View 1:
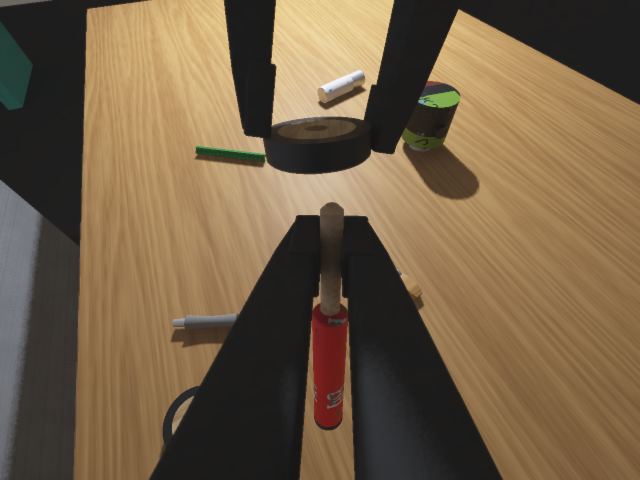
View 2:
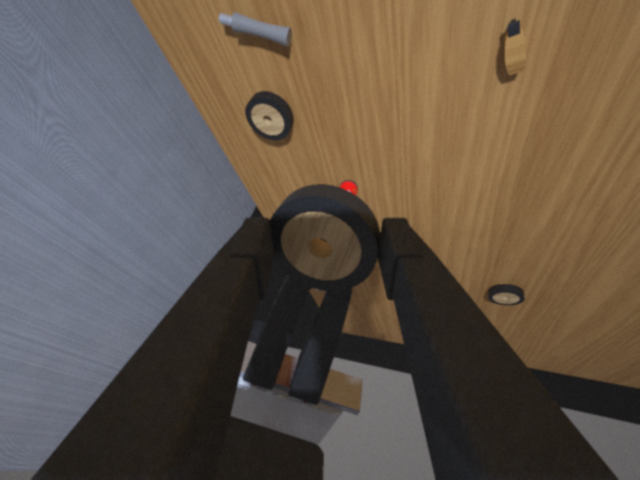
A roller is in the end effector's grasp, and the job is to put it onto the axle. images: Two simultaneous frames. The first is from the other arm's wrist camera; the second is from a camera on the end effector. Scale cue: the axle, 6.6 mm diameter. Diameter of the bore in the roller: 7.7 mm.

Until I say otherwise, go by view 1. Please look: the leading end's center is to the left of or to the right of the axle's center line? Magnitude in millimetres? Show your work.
Leading end at (318, 156), axle at (332, 204)
Gap along the axis ≈ 4.9 mm
Pushed straight on, it lands at (318, 170)
Its miss has a component of 13.2 px to the left
Scale that way ≈ 3.19 px/mm
Offset = 13.2 / 3.19 = 4.1 mm
Final answer: Left, 4.1 mm
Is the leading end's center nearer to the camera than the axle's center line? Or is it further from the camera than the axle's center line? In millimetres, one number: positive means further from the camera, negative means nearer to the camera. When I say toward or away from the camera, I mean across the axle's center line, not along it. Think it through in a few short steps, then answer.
View 1: leading end at (318, 156), axle at (332, 204)
View 2: leading end at (327, 232), axle at (320, 288)
Let g be the gap along the axis, d the offset away from view 1's camera, and s the offset to the right in view 1
s ≈ -4.1 mm
In view 1 it looks 16.7 mm out along the axis: 0.91 g + 0.41 d + 0.01 s = 16.7
In view 2 it looks -18.5 mm out along the axis: 0.69 g - 0.73 d + 0.03 s = -18.5
Solving: g = 4.9 mm, d = 29.9 mm
Final answer: 29.9
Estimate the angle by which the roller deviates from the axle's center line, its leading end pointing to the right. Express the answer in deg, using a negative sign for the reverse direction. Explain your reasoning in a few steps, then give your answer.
Leading end at (318, 156)
10 mm back along its center line: (316, 125)
If it were straight, that would be at (318, 125)
The difference has a component of 2.0 px to the left
At about 3.04 px/mm, that's 2.0 / 3.04 = 0.7 mm
Its back end leans asin(0.7 / 10) = 4° that way, so its leading end points to the right
Final answer: 4
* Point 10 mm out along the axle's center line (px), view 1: (332, 168)
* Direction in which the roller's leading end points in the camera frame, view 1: [0.06, 0.83, 0.56]
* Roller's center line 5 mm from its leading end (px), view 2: (323, 241)
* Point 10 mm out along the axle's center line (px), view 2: (315, 306)
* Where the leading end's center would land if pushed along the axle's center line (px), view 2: (329, 225)
